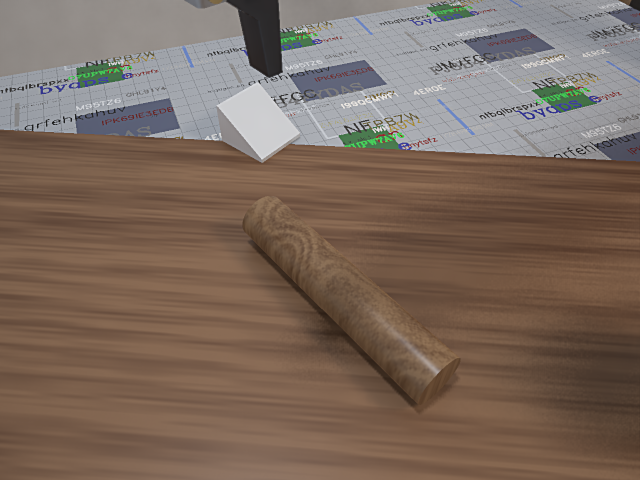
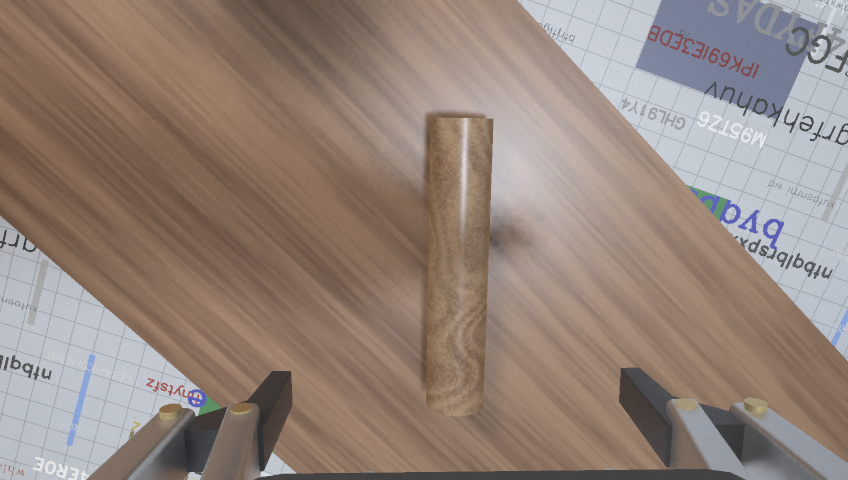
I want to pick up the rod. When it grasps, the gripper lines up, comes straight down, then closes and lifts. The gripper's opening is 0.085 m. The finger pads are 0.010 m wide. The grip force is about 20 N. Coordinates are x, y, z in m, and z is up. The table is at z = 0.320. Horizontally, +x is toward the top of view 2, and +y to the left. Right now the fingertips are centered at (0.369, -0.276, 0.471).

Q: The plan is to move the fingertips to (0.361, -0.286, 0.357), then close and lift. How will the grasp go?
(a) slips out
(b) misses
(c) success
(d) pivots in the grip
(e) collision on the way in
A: b

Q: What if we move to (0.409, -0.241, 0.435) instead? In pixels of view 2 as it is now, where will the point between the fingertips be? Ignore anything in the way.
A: (336, 213)

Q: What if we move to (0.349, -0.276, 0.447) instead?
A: (450, 417)
